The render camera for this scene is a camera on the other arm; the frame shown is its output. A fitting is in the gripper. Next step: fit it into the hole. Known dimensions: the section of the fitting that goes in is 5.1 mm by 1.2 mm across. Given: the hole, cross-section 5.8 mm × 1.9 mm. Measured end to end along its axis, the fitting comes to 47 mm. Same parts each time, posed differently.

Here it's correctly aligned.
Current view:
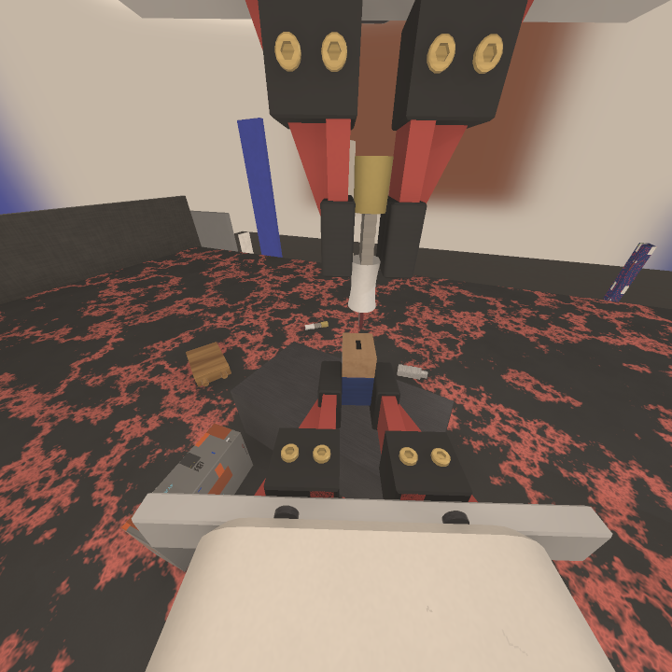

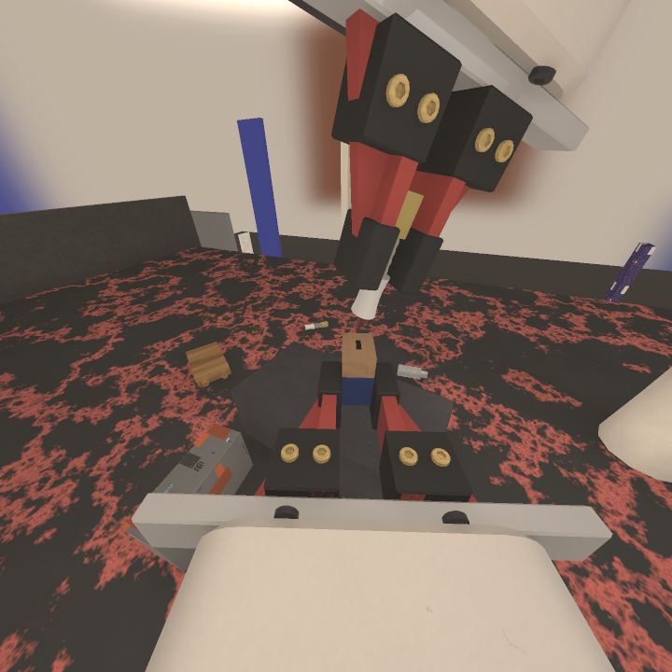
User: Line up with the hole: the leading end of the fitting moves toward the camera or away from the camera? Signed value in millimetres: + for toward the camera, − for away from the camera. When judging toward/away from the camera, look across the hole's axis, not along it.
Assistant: 6

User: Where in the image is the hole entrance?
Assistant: [358, 344]

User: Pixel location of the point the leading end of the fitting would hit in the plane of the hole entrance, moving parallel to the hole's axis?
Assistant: [356, 335]

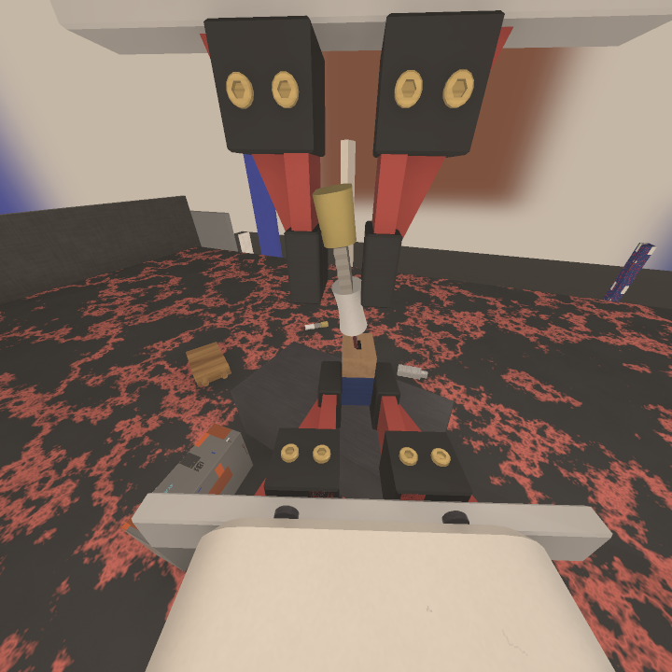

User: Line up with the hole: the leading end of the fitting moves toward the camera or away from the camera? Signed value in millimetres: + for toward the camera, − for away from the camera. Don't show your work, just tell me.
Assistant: -3

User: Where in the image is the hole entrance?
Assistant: [358, 344]

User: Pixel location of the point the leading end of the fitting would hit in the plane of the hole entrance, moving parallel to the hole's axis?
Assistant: [355, 350]

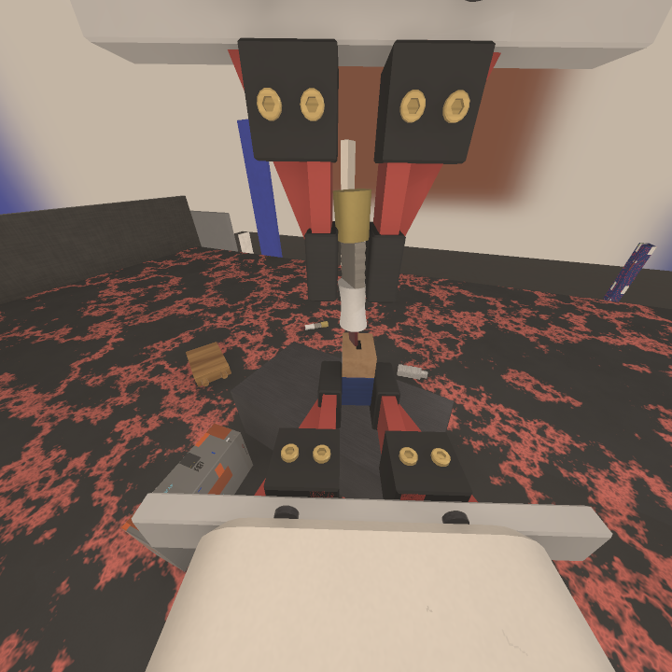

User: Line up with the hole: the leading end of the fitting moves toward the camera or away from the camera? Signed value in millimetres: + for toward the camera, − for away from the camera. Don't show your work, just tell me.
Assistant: -1

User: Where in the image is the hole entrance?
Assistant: [358, 344]

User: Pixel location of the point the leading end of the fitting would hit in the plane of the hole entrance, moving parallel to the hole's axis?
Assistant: [353, 345]
